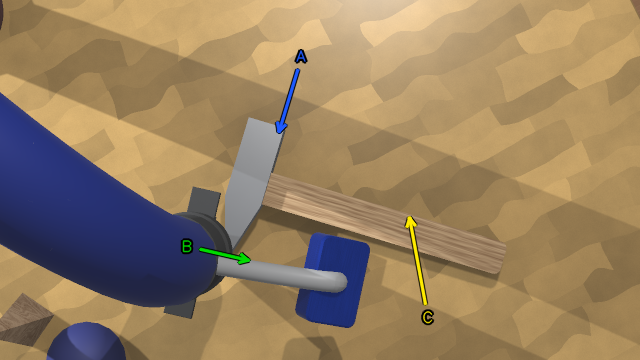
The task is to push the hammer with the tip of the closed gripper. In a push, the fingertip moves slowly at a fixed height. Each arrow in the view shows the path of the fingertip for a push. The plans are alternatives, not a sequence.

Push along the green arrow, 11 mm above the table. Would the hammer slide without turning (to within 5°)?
No

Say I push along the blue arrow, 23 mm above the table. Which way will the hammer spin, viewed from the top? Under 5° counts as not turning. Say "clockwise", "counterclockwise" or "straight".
straight
